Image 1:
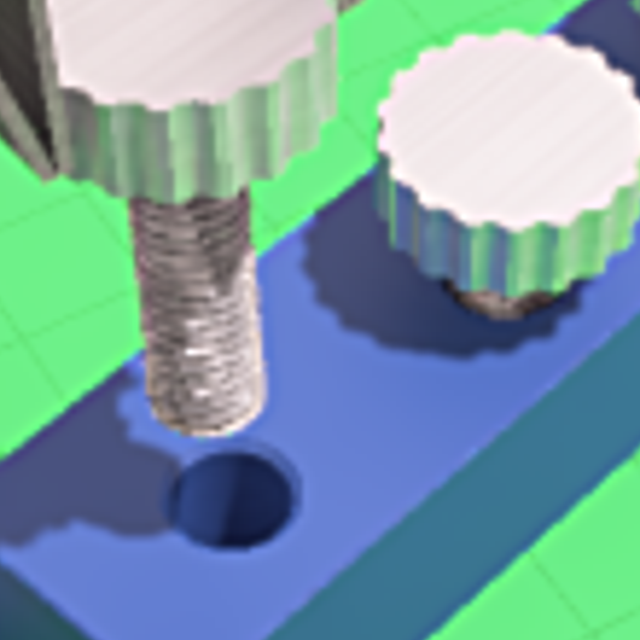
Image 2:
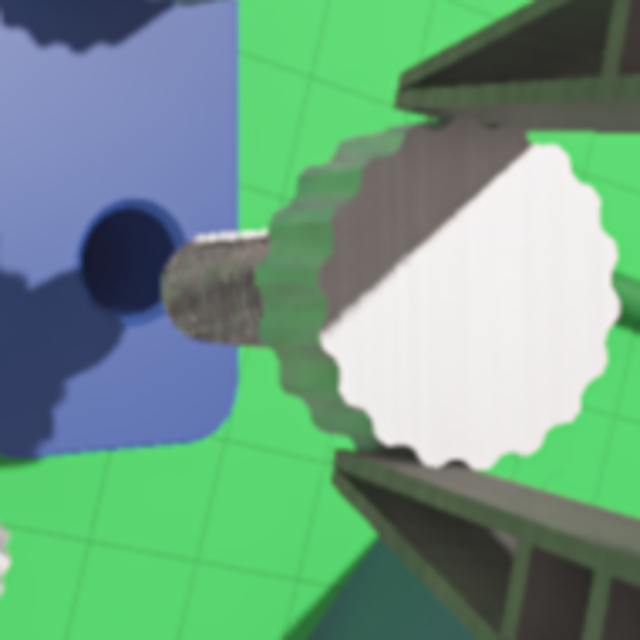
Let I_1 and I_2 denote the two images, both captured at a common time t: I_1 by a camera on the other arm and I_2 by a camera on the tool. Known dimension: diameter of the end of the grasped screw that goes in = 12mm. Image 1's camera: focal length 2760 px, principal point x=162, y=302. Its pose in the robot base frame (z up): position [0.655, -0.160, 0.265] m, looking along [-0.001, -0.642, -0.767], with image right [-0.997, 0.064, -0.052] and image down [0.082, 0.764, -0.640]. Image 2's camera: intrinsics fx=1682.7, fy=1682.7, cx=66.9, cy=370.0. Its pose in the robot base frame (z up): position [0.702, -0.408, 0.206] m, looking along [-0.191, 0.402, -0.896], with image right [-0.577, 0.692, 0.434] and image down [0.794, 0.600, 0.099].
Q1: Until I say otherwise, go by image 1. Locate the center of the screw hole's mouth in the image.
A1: x=231, y=493

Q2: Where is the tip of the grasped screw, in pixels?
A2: x=206, y=397

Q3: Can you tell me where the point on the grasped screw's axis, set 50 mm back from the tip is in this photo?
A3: x=170, y=1

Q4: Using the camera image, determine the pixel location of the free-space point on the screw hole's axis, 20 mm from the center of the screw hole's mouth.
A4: x=224, y=375

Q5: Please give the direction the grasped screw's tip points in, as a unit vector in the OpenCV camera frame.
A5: [0.07, 0.71, 0.70]

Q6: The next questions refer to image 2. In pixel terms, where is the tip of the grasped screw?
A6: x=208, y=289

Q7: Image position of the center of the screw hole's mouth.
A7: x=133, y=262

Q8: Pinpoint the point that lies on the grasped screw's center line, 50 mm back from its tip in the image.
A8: x=473, y=293

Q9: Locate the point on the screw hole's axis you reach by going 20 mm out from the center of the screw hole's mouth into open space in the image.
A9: x=220, y=270

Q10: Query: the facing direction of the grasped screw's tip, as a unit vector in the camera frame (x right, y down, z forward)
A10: [-0.35, -0.05, 0.93]

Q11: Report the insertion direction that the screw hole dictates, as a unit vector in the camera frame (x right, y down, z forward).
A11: [-0.43, -0.10, 0.90]

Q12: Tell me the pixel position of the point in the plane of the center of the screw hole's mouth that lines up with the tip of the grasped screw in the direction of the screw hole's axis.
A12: x=130, y=281

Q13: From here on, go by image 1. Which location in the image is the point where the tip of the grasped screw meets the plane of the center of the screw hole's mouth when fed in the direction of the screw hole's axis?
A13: x=213, y=504

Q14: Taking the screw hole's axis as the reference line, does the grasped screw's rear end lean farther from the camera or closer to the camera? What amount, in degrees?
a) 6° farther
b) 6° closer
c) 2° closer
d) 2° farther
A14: a

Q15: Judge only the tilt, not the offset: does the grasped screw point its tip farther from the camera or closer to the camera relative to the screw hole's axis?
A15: closer

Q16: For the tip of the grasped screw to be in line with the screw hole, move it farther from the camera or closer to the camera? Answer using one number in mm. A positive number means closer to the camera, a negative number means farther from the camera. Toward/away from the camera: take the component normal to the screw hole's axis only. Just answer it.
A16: -1

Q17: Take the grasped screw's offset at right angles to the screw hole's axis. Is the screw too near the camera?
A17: Yes

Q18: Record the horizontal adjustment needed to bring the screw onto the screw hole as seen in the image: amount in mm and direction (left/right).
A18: 2 mm right

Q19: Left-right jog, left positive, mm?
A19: -2 mm

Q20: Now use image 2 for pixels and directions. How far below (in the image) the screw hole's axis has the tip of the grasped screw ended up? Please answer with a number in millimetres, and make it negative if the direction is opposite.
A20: 2
